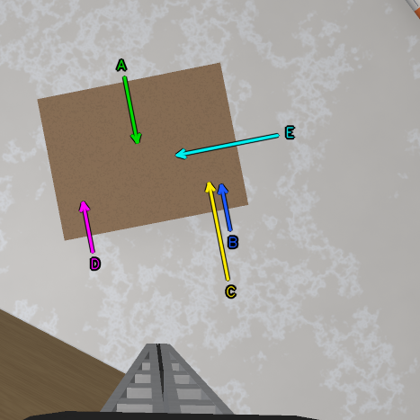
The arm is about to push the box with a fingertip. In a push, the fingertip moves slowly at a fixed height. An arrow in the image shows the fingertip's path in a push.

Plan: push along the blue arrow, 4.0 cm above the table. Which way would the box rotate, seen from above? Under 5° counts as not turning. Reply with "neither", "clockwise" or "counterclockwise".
counterclockwise
